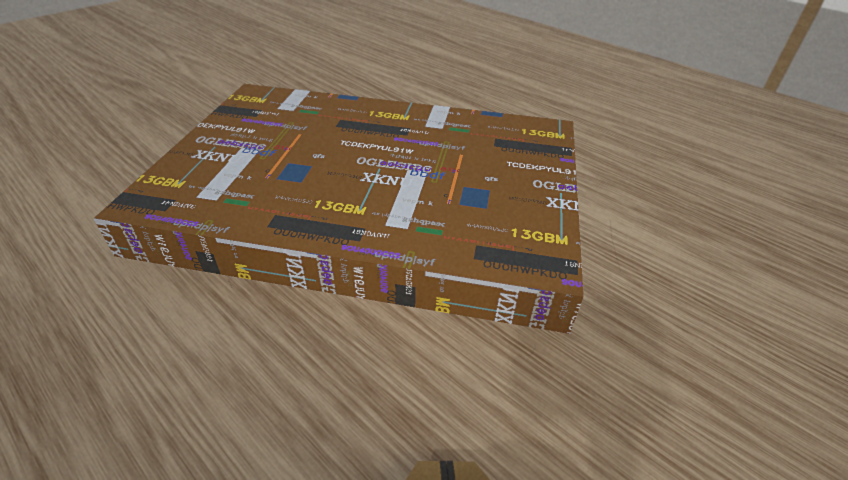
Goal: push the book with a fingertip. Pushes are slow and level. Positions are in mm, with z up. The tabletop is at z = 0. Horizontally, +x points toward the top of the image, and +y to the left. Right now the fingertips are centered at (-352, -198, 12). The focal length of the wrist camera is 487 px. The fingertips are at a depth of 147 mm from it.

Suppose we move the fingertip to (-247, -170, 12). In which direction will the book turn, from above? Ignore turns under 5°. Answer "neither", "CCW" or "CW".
neither
